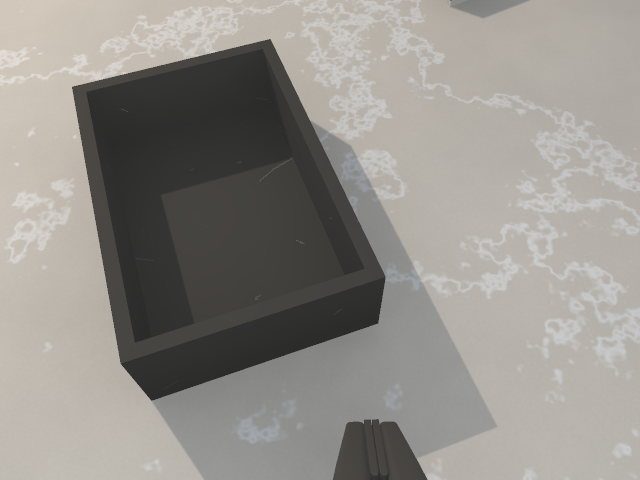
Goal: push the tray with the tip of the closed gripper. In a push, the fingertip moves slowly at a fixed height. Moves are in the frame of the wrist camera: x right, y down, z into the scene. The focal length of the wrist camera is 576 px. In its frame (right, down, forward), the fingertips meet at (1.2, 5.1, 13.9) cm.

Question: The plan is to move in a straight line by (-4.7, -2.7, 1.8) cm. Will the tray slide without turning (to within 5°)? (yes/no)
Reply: no

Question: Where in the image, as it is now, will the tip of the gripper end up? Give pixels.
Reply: (193, 328)

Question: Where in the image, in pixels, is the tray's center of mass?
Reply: (219, 206)
